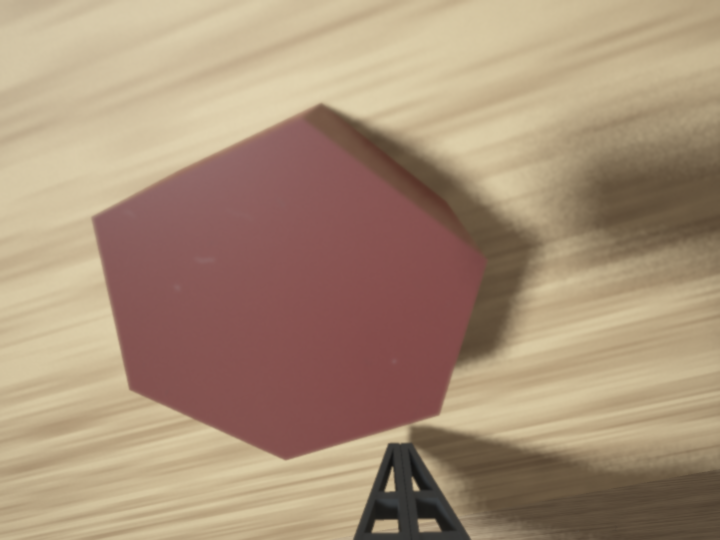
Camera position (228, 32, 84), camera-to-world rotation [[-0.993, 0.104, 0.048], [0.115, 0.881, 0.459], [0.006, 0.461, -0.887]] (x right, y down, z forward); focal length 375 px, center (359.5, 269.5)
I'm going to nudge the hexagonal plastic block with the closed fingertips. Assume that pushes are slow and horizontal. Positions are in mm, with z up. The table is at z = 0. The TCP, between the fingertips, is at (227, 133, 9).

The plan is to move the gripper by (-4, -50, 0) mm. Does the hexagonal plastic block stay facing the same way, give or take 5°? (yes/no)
no

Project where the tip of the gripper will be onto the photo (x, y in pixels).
(404, 315)

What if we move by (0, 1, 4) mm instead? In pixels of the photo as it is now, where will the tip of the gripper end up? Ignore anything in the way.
(401, 467)

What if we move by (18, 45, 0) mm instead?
(356, 539)

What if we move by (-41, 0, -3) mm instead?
(535, 433)

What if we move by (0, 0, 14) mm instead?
(404, 497)
